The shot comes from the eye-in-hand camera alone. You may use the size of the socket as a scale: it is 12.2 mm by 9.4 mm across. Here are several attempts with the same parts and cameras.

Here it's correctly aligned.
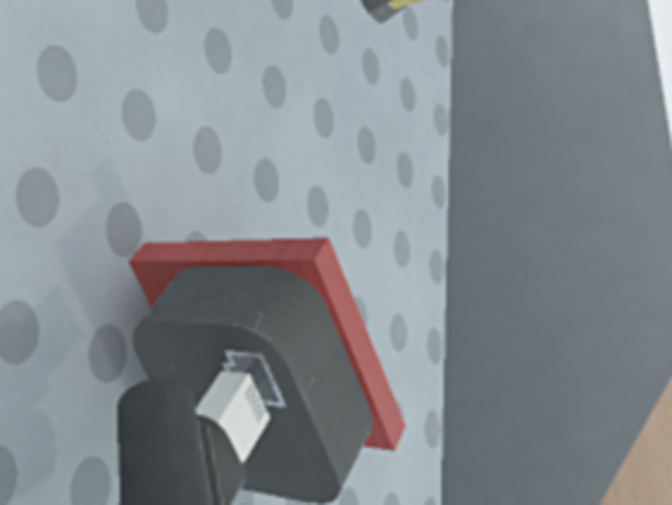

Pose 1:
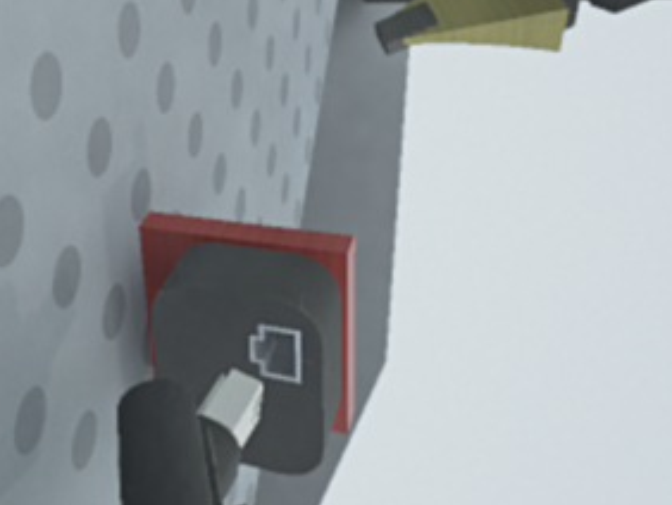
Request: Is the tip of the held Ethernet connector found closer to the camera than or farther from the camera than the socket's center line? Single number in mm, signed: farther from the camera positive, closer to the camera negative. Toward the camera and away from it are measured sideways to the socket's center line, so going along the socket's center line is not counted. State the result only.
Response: -3

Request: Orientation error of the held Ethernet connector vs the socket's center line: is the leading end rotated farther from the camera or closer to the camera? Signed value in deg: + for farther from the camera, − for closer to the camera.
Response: -10

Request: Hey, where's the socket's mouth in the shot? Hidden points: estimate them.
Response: [279, 353]

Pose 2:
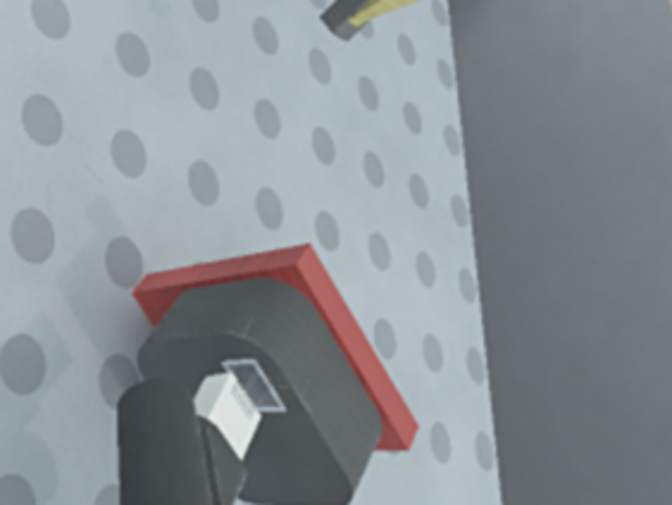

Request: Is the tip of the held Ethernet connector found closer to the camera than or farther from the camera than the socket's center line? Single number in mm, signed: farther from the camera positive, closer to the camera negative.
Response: -3

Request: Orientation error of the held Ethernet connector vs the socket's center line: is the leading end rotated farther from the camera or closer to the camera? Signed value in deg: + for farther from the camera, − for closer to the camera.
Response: +6

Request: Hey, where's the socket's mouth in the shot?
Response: [253, 385]

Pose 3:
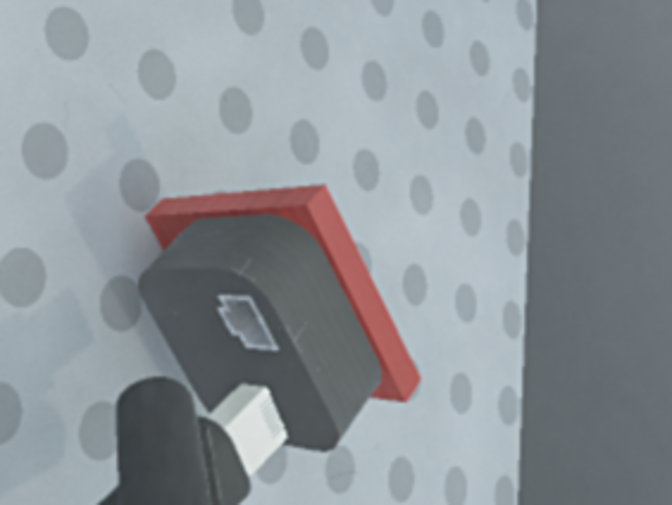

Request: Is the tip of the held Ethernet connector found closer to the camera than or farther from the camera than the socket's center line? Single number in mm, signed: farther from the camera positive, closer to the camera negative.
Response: +4

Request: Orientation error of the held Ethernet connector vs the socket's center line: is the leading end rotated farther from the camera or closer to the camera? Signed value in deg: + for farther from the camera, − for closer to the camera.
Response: +4

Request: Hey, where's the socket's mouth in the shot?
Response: [248, 322]

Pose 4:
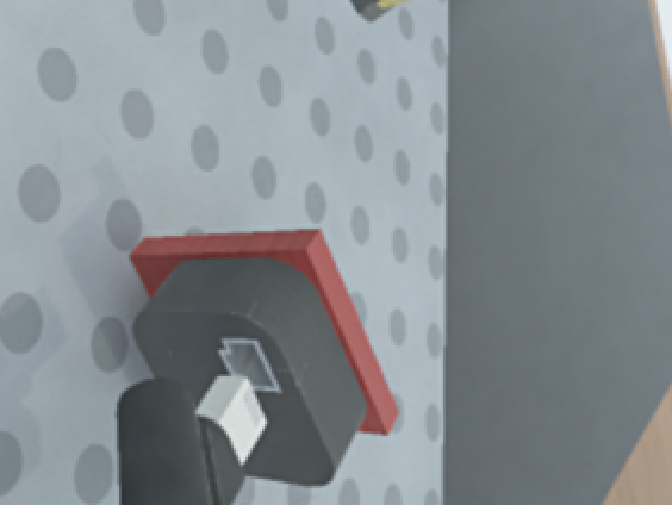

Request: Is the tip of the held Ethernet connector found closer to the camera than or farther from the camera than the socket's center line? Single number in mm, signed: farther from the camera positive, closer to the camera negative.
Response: -2

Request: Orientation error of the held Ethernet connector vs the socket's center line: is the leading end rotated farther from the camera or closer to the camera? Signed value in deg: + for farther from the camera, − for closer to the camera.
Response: +4

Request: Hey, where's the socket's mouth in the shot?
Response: [250, 364]

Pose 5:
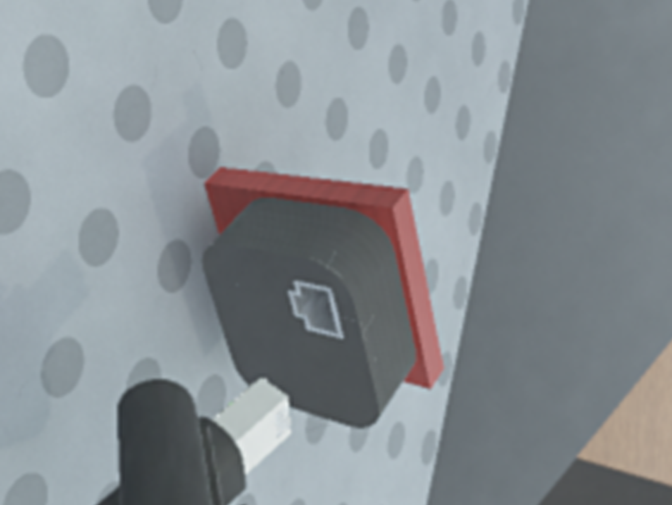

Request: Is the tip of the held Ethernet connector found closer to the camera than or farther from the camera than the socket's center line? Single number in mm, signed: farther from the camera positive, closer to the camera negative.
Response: -4

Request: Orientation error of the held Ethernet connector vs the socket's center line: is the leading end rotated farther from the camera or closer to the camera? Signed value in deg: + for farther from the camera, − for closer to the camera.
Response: -8

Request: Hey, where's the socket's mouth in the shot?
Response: [318, 309]
